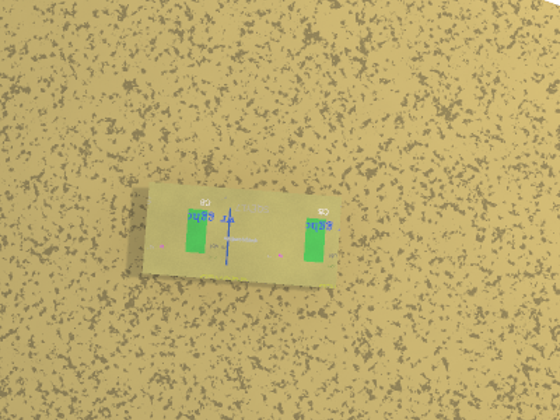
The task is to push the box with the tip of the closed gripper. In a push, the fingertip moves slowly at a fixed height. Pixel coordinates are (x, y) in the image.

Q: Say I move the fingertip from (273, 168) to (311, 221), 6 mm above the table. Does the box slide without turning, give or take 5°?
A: No

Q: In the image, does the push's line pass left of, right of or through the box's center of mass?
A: Right of it

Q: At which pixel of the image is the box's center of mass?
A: (239, 236)
